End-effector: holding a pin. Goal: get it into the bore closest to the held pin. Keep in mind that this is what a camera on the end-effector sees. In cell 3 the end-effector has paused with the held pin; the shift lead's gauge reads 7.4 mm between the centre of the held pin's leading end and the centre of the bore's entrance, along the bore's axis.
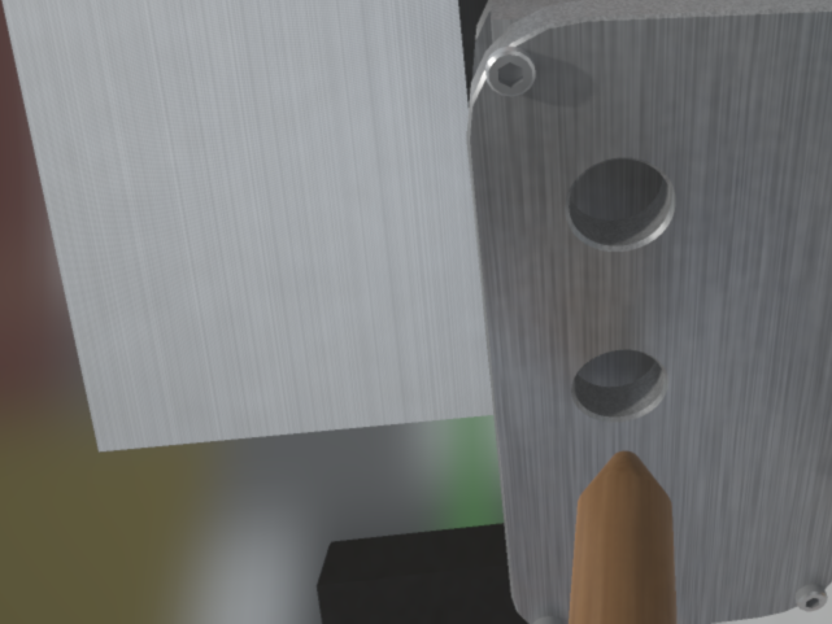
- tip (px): (625, 460)
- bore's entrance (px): (620, 387)
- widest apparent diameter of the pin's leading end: 28 px
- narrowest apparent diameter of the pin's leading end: 19 px
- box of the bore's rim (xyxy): [575, 352, 664, 419]
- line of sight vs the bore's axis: 46°
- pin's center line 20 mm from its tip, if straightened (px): (648, 608)
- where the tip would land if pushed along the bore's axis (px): (618, 417)

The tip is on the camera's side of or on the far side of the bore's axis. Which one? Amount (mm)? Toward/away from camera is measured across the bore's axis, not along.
far side, 5.8 mm

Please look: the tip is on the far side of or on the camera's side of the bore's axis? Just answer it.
far side

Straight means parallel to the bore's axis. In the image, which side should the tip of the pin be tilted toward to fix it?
Left

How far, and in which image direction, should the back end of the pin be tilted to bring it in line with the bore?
8° to the right
